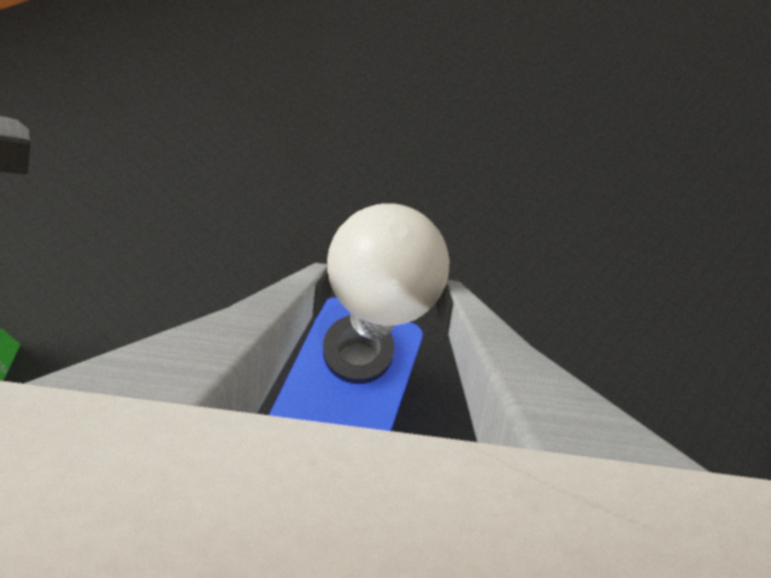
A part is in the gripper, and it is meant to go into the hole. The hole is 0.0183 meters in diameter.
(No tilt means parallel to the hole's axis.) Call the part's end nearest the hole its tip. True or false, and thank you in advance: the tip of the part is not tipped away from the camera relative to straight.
False

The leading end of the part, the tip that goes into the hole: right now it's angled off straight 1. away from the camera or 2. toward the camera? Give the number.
1

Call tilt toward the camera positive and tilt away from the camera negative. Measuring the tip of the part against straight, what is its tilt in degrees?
-4°

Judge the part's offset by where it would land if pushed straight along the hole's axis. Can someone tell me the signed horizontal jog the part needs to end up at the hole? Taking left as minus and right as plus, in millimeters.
-4.4 mm

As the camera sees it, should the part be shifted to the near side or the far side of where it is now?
the far side

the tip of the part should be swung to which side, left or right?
right
